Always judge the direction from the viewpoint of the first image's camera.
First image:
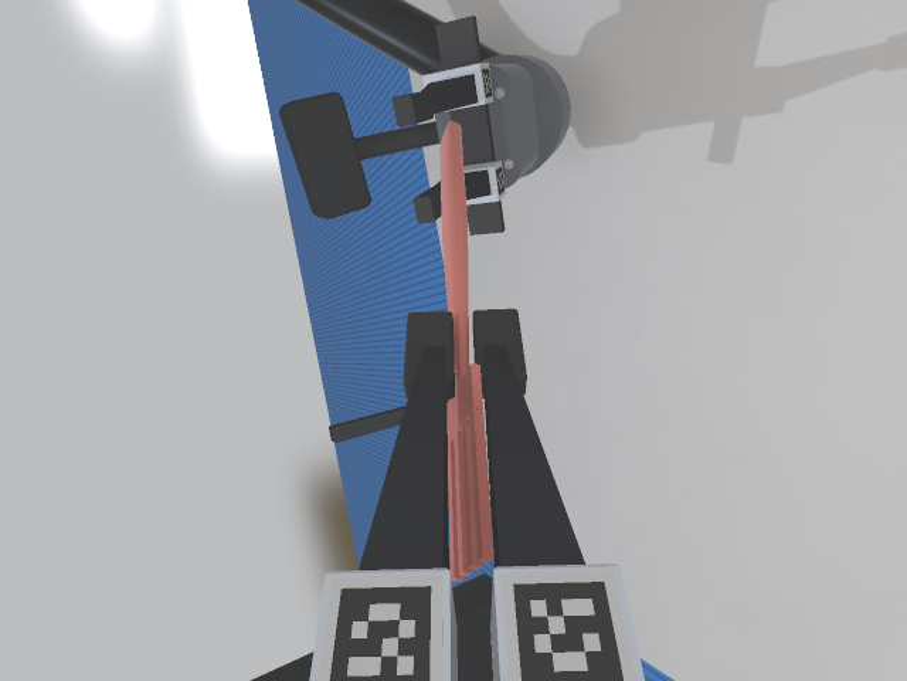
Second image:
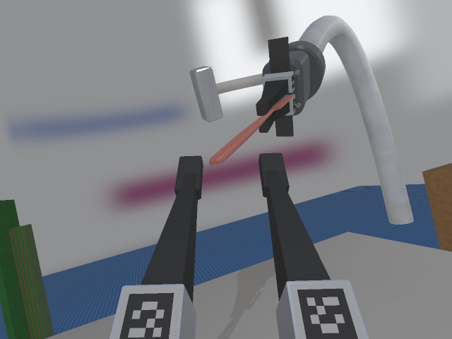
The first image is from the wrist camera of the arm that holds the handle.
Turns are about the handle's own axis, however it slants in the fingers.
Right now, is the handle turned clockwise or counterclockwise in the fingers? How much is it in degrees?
Clockwise, 19°
